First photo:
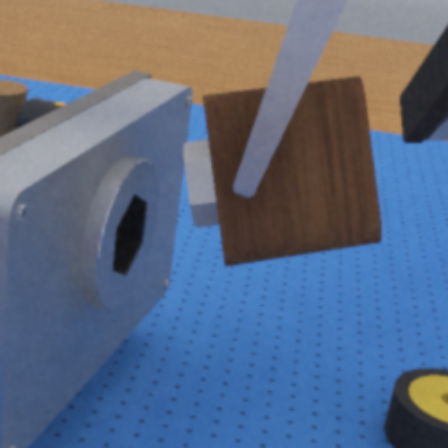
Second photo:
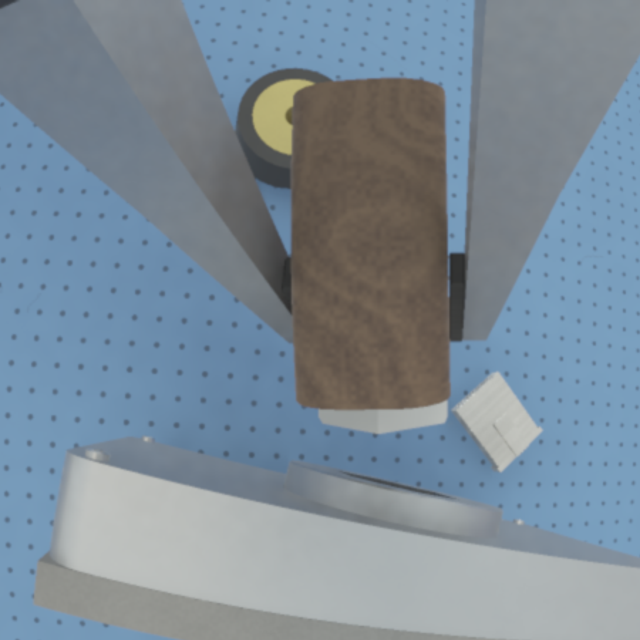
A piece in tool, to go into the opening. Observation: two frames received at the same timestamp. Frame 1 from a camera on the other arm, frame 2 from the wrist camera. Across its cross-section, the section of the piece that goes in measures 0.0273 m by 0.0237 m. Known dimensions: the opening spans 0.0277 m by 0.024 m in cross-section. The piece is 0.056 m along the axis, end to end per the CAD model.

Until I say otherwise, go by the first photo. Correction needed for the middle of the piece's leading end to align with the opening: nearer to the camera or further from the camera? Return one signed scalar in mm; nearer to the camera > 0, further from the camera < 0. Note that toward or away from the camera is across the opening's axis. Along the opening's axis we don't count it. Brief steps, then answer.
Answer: The first photo: tip at [188, 185], opening at [130, 235]
The second photo: tip at [386, 413], opening at [396, 485]
Let g be the gap along the axis, d the offset away from the first photo's camera, and s the offset downward in the first photo
s ≈ -20.0 mm
In the first photo it looks 13.8 mm out along the axis: 0.95 g + 0.32 d + 0.01 s = 13.8
In the second photo it looks -5.0 mm across the axis (right is positive): -1.0 d + 0.07 s = -5.0
Solving: g = 13.5 mm, d = 3.6 mm
=> 3.6
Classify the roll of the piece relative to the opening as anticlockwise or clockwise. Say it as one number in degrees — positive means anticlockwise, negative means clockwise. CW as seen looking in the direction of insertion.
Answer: -22
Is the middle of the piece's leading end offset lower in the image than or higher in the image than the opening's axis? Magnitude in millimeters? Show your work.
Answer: Tip at [188, 185], opening at [130, 235]
Gap along the axis ≈ 13.6 mm
Pushed straight in, it lands at [148, 176]
Its miss has a component of 62.4 px toward the top of the picture
Scale that way ≈ 3.12 px/mm
Offset = 62.4 / 3.12 = 20.0 mm
=> 20.0 mm higher
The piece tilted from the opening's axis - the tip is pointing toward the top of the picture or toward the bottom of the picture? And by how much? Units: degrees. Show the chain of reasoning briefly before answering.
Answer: Tip at [188, 185]
50 mm back along its center line: [347, 163]
If it were straight, that would be at [344, 222]
The difference has a component of 60.8 px toward the top of the picture
At about 3.29 px/mm, that's 60.8 / 3.29 = 18.5 mm
Its rear end leans asin(18.5 / 50) = 22° that way, so its tip points toward the bottom of the picture
=> 22° down
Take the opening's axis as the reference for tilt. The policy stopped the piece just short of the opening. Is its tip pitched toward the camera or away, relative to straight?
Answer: Its tip is pitched toward the camera.
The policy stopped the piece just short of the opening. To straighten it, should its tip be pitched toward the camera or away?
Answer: Its tip should be pitched away from the camera.
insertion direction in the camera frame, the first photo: [-0.92, -0.25, 0.31]
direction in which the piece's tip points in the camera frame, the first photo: [-0.99, 0.13, 0.11]
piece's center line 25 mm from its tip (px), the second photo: [382, 283]
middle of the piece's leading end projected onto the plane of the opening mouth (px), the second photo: [370, 482]
